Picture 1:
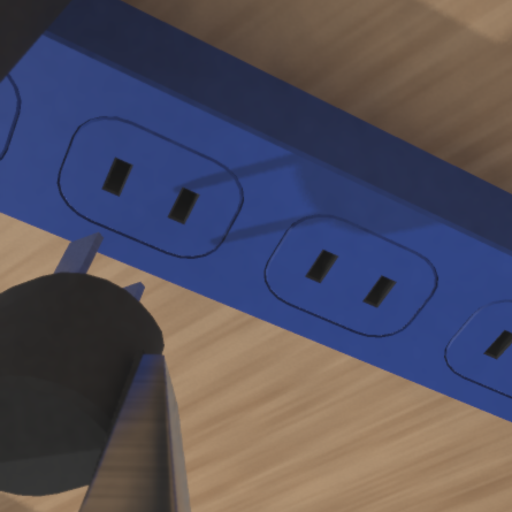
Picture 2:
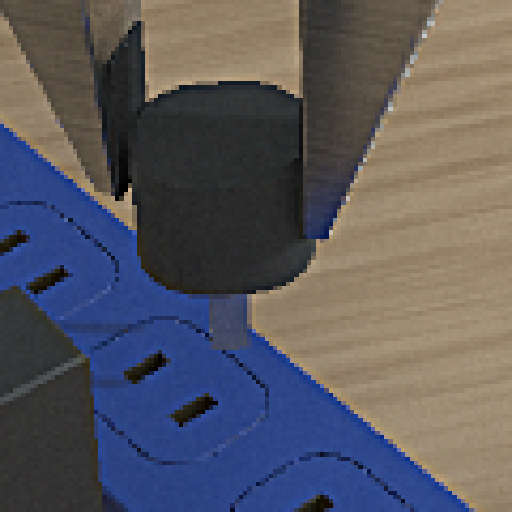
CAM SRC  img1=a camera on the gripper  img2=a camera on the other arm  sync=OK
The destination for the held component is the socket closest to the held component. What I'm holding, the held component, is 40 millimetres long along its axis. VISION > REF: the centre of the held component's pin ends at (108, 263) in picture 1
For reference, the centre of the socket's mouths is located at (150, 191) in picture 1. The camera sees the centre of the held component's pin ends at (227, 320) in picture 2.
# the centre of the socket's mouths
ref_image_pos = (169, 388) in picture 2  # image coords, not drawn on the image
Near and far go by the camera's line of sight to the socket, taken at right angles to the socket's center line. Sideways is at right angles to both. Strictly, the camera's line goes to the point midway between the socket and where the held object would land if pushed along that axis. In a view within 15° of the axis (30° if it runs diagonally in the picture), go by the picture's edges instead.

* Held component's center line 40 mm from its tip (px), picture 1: (24, 445)
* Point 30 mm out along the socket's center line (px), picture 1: (96, 305)
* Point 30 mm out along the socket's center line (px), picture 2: (163, 255)
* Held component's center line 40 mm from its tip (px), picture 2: (222, 128)
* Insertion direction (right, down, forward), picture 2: [0.06, 0.68, 0.73]
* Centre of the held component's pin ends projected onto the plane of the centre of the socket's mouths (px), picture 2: (228, 359)
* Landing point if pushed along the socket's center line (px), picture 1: (124, 232)

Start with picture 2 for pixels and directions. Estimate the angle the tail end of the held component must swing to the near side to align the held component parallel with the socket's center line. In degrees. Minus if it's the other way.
0.5

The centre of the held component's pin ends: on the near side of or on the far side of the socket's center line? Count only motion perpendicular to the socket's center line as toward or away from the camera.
Far side

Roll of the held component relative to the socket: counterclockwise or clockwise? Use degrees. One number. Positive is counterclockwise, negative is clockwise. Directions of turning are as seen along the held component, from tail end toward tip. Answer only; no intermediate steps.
-36.7

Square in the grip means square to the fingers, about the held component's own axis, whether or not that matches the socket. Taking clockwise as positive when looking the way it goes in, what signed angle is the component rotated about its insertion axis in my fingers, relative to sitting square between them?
-23.8°

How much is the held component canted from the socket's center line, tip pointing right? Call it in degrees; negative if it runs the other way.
0.6
